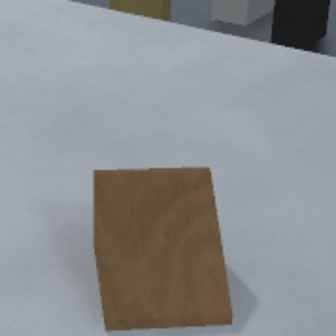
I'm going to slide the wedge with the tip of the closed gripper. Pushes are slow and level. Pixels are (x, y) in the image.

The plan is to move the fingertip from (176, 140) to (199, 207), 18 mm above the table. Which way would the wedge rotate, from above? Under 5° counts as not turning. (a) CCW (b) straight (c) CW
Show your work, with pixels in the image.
In the image, it goes mostly down.
The center of mass is at (157, 245). Projected to the push's height, it's at (158, 211).
The push's line passes right of the center of mass.
Pushing down, right of the center of mass, turns it clockwise.
Answer: c
